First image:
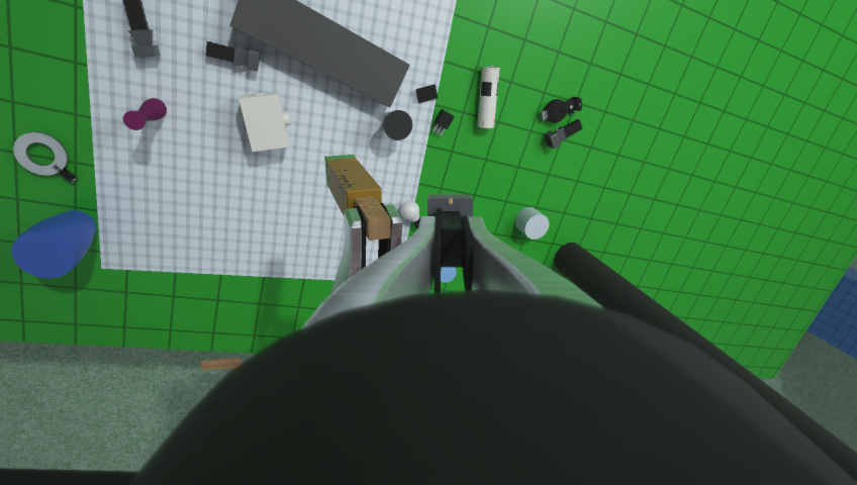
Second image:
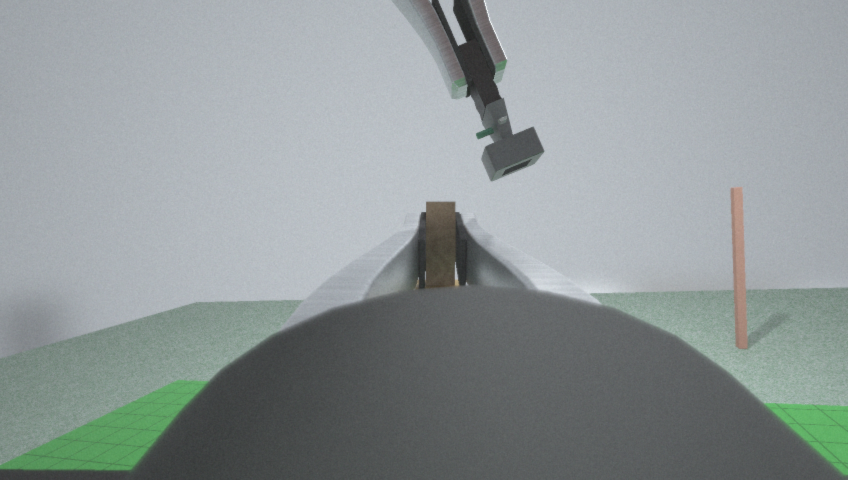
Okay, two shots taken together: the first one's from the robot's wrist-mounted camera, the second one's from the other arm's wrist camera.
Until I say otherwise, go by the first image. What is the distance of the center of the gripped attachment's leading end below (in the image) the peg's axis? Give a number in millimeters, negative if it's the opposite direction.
-7

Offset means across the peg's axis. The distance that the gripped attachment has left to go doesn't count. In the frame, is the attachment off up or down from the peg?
up

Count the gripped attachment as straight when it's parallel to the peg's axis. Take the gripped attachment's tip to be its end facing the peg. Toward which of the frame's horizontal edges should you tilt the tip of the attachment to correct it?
Toward the top edge

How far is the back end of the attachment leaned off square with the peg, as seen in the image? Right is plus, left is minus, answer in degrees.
-21.8°

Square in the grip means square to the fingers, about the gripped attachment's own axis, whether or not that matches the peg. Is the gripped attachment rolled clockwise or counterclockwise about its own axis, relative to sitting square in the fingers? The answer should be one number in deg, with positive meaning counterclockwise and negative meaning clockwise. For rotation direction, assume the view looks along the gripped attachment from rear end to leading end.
0.0
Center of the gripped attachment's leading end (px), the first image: [449, 215]
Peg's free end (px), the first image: [379, 229]
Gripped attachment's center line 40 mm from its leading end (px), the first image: [451, 241]
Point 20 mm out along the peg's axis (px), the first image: [392, 247]
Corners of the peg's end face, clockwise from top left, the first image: [368, 219], [390, 217], [390, 237], [368, 240]
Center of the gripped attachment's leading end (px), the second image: [516, 167]
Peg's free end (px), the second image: [440, 201]
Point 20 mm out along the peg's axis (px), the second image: [440, 144]
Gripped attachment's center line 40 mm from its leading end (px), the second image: [474, 71]
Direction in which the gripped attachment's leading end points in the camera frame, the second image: [0.38, 0.92, -0.09]
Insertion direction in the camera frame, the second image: [0.00, 1.00, 0.07]
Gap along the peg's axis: 13 mm
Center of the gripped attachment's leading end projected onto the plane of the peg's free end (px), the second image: [516, 201]
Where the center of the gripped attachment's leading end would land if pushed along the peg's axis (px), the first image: [439, 205]

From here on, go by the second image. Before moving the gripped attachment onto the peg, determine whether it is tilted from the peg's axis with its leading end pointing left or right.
Right

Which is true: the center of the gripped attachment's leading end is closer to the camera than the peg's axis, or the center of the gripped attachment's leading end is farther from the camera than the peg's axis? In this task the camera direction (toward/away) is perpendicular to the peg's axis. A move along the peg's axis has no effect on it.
Farther

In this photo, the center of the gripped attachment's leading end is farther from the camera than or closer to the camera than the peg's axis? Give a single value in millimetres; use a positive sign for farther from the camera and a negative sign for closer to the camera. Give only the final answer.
+11

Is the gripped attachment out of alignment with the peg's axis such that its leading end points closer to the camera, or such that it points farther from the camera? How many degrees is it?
Closer, 6.8 deg

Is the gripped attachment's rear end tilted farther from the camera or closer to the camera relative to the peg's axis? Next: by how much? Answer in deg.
Farther, 6.8 deg
